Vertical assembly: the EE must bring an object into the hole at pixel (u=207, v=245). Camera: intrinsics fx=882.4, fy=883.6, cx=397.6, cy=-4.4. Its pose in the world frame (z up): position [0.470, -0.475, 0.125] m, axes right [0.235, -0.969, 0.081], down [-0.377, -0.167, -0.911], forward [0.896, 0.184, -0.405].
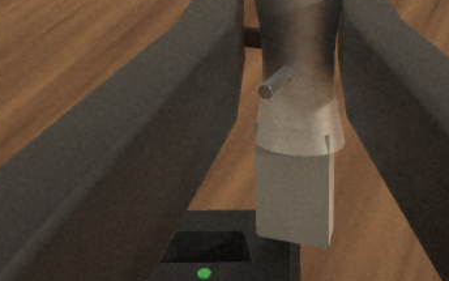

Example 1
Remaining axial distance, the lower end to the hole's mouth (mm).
1.9 mm
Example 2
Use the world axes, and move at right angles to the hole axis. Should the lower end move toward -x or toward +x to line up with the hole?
-x
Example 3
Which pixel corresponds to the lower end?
(299, 233)
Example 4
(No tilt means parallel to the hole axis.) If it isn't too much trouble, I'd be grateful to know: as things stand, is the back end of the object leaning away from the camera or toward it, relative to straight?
Away
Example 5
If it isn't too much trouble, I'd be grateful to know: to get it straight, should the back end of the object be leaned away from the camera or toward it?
Toward
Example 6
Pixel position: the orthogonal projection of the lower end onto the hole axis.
(207, 236)
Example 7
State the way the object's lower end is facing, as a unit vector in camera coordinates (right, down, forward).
[-0.03, 0.96, 0.29]
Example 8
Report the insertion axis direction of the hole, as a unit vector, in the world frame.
[0.00, 0.00, -1.00]
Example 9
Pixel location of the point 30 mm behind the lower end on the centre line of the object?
(298, 62)
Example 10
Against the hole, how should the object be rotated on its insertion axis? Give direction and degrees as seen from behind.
Anticlockwise 23°
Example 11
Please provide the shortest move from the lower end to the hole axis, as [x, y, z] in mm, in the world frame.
[-5.6, 13.7, 0.0]
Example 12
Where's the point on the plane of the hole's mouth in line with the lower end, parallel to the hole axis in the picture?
(298, 242)
